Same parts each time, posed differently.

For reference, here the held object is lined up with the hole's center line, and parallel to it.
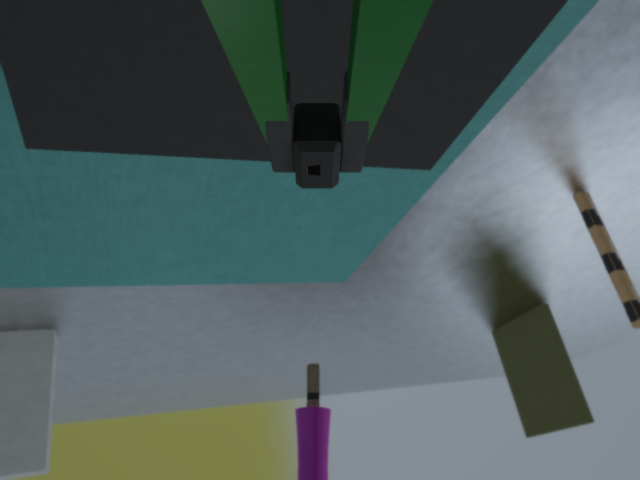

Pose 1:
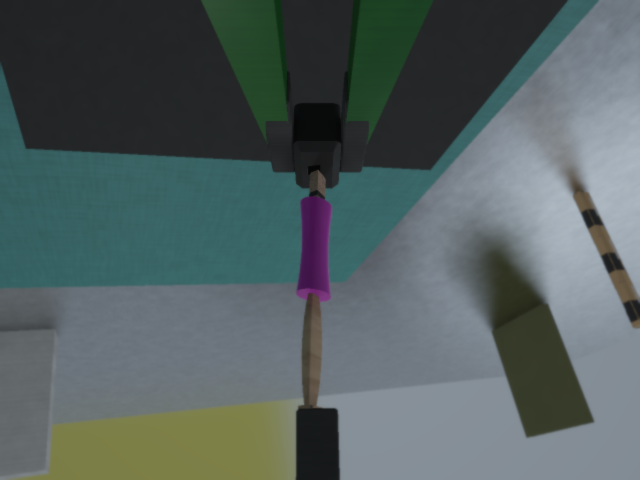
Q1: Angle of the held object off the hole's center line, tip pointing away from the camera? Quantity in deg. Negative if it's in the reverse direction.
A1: -2.2
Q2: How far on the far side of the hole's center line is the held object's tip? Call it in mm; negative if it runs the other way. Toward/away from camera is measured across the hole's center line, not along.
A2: 1.6
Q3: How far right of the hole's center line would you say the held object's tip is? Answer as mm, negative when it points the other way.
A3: 1.1
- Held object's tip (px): (317, 174)
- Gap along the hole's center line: 0.2 mm

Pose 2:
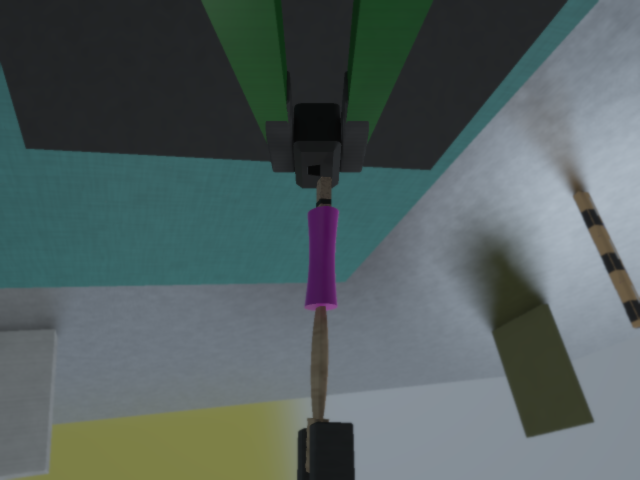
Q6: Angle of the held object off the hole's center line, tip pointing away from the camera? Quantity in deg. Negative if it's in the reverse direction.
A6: -8.5
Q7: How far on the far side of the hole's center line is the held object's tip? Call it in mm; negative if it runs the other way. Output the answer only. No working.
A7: -0.1
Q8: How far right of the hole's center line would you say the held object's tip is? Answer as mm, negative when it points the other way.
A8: 3.0
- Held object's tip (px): (323, 179)
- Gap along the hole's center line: 3.3 mm

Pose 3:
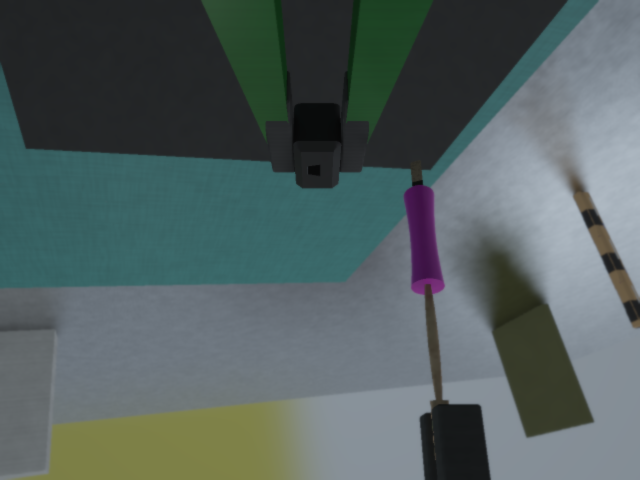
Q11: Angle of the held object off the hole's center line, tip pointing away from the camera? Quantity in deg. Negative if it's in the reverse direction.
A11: 0.0
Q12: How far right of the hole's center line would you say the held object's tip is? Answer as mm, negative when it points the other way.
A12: 31.0
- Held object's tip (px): (415, 164)
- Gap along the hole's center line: 0.1 mm

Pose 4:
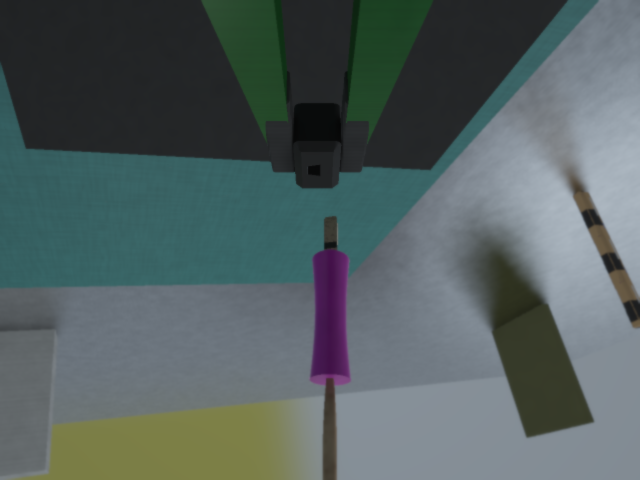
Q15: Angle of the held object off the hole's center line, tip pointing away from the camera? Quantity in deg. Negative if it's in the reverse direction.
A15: 0.5
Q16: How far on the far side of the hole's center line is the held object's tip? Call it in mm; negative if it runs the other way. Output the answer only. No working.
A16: -19.4
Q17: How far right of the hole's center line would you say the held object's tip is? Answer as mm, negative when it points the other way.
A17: 4.6
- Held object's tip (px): (330, 220)
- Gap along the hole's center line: 27.8 mm

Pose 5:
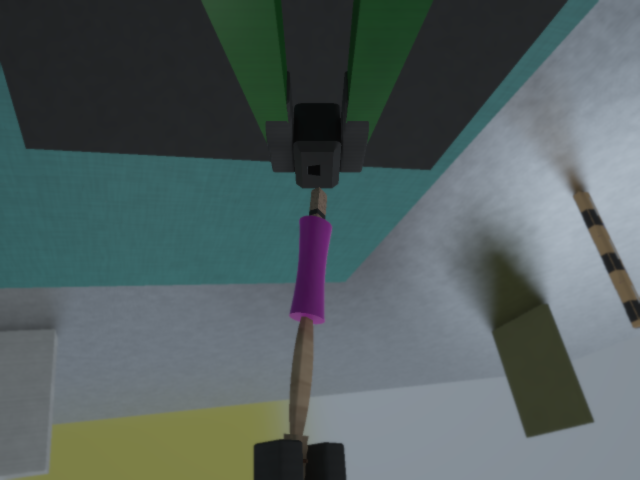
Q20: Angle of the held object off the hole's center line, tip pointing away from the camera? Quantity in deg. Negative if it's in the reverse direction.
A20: -3.4
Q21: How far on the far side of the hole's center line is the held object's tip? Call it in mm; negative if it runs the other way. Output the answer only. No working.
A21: 0.0
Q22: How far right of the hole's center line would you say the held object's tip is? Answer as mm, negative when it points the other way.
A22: 1.5
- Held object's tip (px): (319, 191)
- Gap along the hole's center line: 7.4 mm

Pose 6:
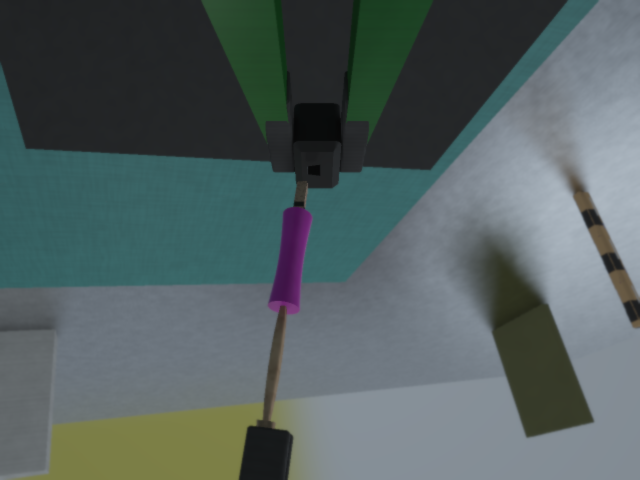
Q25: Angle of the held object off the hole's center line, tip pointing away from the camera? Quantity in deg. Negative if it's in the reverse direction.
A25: -2.3
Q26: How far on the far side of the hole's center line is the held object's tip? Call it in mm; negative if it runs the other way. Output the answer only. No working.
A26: 0.9
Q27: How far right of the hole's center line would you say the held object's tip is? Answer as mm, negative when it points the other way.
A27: -3.4
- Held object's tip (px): (302, 184)
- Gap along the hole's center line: 4.5 mm

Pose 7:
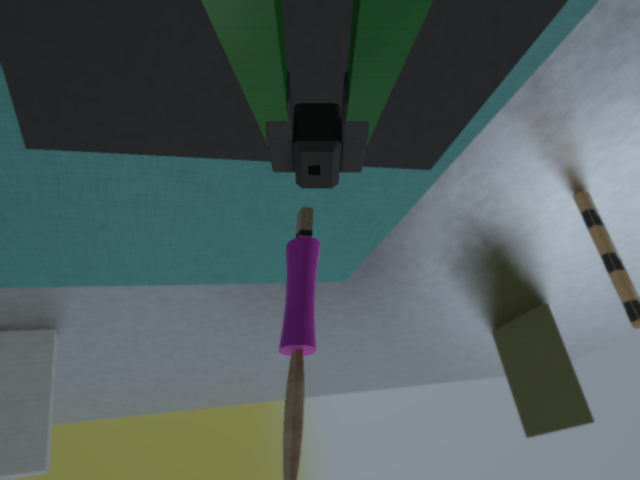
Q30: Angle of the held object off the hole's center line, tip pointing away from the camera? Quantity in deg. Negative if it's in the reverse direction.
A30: -0.2
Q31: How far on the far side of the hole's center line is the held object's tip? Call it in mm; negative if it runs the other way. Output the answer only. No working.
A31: -8.1
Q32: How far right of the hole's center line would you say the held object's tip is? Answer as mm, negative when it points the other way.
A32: -2.5
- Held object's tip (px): (304, 210)
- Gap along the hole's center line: 18.6 mm
